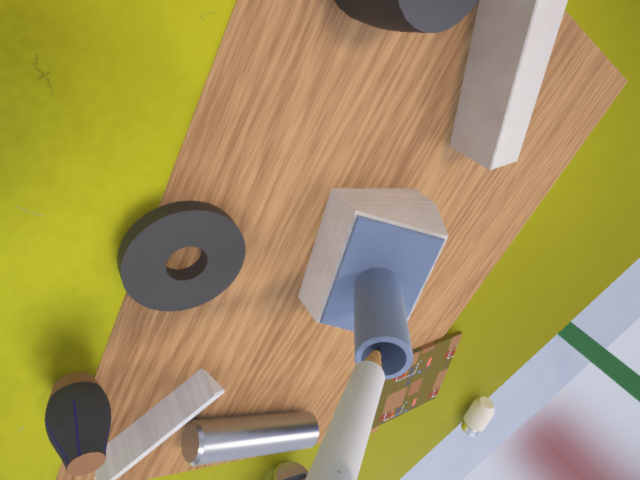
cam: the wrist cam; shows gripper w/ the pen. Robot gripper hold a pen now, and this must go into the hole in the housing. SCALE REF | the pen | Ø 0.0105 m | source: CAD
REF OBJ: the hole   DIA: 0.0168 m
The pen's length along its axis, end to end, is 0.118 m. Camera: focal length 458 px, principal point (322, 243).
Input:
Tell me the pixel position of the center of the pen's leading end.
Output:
(378, 348)
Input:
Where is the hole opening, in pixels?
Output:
(383, 359)
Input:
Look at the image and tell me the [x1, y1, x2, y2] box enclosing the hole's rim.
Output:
[360, 341, 406, 375]
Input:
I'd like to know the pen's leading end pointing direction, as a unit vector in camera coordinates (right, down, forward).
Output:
[0.27, -0.20, 0.94]
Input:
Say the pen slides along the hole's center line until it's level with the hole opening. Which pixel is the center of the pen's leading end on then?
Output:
(378, 347)
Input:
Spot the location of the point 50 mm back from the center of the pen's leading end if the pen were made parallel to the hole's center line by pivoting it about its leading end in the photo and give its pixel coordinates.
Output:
(388, 477)
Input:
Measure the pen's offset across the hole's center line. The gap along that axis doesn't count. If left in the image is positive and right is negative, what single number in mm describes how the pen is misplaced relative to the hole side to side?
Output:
+1.6 mm
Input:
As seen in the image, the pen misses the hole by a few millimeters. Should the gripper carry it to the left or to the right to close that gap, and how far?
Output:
To the right, 1.6 mm
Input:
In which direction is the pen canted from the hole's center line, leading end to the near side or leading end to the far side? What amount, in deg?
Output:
far side, 19°
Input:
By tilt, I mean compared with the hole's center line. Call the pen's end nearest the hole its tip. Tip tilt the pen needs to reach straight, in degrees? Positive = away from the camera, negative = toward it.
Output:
-19°
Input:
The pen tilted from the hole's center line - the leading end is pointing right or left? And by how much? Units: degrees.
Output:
right, 10°
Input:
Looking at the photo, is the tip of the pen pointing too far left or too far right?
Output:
It's pointing too far right.
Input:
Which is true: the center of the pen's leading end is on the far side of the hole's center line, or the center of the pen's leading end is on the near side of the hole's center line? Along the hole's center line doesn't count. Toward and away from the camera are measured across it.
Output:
near side
